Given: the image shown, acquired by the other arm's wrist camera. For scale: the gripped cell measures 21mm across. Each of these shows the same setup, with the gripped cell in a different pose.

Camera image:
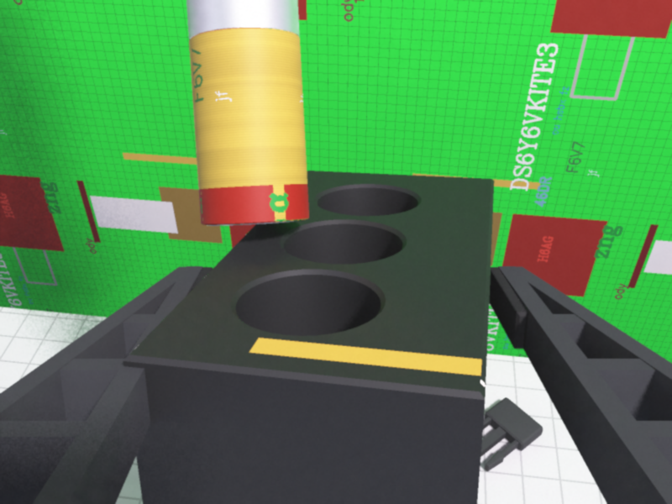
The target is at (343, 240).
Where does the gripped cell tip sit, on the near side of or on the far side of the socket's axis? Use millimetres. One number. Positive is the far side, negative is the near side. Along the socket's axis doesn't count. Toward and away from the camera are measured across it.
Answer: 3

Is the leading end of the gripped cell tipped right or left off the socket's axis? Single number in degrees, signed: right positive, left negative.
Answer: 1

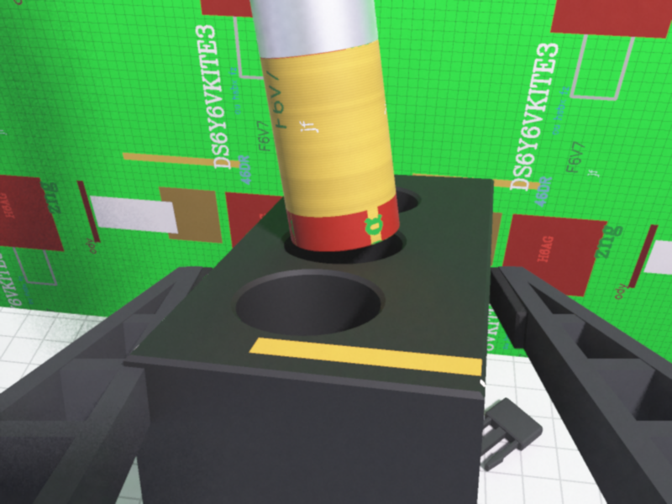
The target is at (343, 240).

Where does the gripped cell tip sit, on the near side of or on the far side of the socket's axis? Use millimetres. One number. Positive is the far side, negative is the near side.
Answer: 1

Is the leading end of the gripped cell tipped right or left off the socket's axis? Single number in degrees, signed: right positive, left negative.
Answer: 7

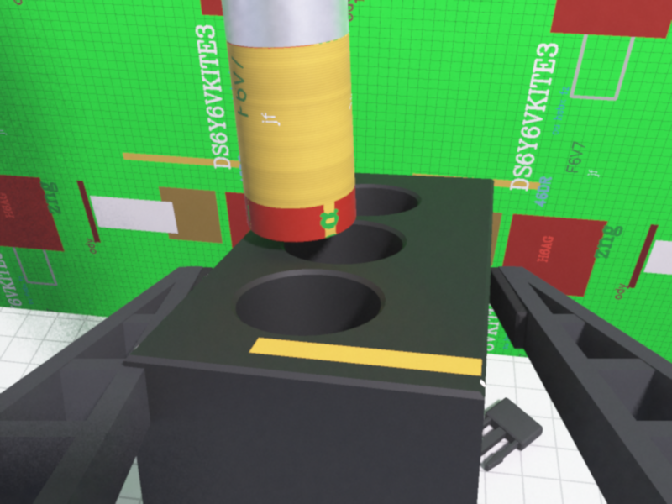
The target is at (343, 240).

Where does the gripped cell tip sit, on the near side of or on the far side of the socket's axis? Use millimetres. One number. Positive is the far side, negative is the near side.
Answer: 2

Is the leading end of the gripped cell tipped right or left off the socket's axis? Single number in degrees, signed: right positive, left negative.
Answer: 2

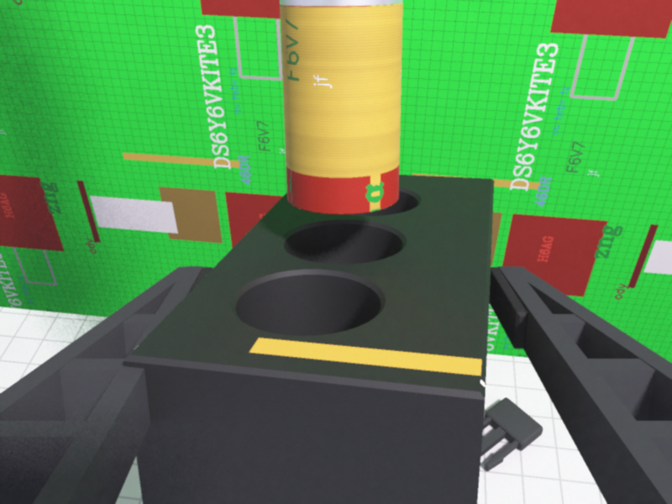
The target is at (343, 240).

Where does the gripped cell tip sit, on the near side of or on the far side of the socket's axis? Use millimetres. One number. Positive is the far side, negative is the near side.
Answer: 0

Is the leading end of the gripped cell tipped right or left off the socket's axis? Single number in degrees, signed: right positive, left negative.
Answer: 0
